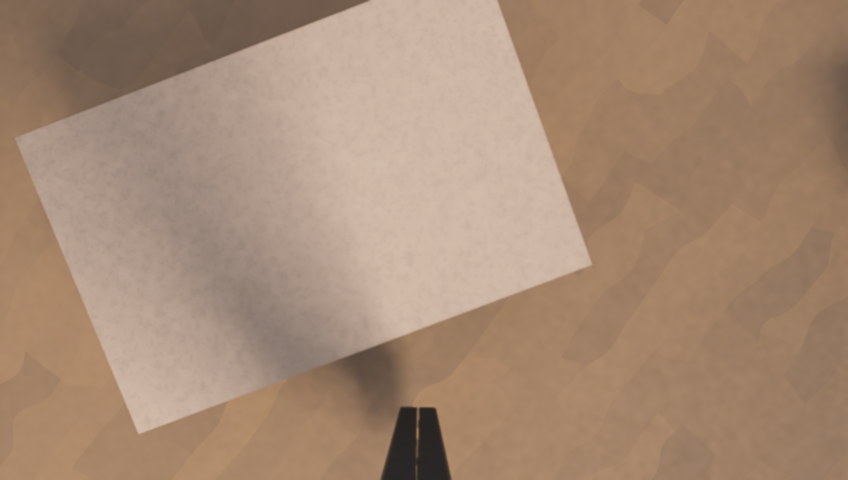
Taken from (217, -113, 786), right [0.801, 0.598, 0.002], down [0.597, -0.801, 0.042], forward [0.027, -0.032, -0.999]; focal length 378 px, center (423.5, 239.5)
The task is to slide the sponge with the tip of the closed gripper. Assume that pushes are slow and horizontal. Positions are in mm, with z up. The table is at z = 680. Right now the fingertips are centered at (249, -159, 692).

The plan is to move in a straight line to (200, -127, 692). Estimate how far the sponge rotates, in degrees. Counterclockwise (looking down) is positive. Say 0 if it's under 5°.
0

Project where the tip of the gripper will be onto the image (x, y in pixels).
(333, 231)

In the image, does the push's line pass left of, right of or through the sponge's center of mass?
Through it

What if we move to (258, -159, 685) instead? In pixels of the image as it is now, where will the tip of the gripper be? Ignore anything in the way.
(442, 452)
